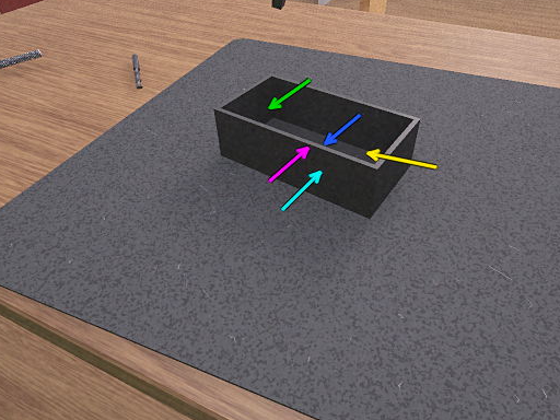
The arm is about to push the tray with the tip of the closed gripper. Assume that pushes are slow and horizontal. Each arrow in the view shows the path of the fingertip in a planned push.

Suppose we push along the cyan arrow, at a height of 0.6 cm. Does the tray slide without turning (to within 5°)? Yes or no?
No
